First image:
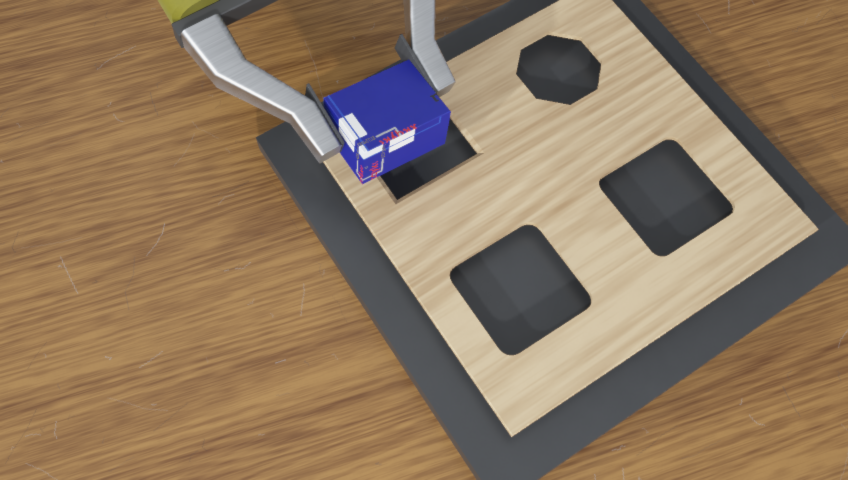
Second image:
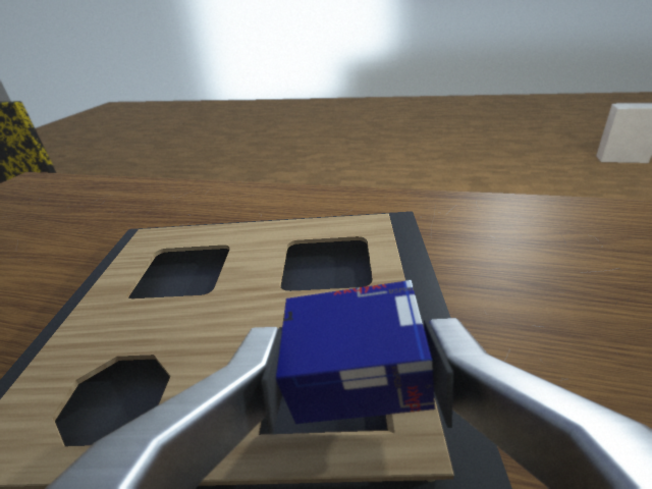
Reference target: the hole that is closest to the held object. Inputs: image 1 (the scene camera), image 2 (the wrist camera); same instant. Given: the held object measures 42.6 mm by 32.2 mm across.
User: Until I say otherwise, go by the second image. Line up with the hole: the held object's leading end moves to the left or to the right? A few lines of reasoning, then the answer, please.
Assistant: Lower end at (360, 372), hole at (323, 387)
Gap along the axis ≈ 14.3 mm
Pushed straight in, it lands at (362, 399)
Its miss has a component of 37.8 px to the right
Scale that way ≈ 2.75 px/mm
Offset = 37.8 / 2.75 = 13.7 mm
Answer: Left

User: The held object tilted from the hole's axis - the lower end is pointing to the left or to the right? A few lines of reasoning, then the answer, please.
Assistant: Lower end at (360, 372)
20 mm back along its center line: (350, 332)
If it were straight, that would be at (358, 330)
The difference has a component of 8.1 px to the left
At about 3.25 px/mm, that's 8.1 / 3.25 = 2.5 mm
Its rear end leans asin(2.5 / 20) = 7° that way, so its lower end points to the right
Answer: Right

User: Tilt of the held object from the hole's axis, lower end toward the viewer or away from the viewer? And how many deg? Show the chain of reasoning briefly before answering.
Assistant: Lower end at (360, 372)
20 mm back along its center line: (350, 332)
If it were straight, that would be at (358, 330)
The difference has a component of 1.6 px toward the viewer
At about 2.39 px/mm, that's 1.6 / 2.39 = 0.7 mm
Its rear end leans asin(0.7 / 20) = 2° that way, so its lower end points away from the viewer
Answer: Away, 2 degrees

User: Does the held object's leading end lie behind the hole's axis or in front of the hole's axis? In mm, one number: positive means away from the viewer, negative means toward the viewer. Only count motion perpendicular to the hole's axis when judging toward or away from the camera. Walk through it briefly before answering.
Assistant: The second image: lower end at (360, 372), hole at (323, 387)
The first image: lower end at (384, 137), hole at (418, 147)
Let g be the gap along the axis, d the offset away from the second image's camera, and s the offset to the right in the second image
s ≈ 13.7 mm
In the second image it looks 2.9 mm out along the axis: 0.6 g + 0.79 d - 0.06 s = 2.9
In the first image it looks 4.2 mm out along the axis: 0.49 g - 0.7 d - 0.52 s = 4.2
Solving: g = 14.3 mm, d = -6.2 mm
Answer: -6.2

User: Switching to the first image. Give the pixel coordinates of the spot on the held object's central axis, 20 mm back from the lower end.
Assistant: (386, 109)

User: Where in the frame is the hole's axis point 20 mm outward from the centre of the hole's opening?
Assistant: (418, 125)

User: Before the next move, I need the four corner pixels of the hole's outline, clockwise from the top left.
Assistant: (357, 143), (437, 98), (478, 151), (397, 198)

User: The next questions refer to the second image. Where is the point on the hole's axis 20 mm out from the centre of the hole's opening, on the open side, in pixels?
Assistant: (318, 350)

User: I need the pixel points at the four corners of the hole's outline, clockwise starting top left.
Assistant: (270, 354), (378, 350), (388, 428), (257, 432)

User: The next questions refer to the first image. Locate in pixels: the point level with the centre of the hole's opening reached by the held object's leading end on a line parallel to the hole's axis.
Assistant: (385, 153)
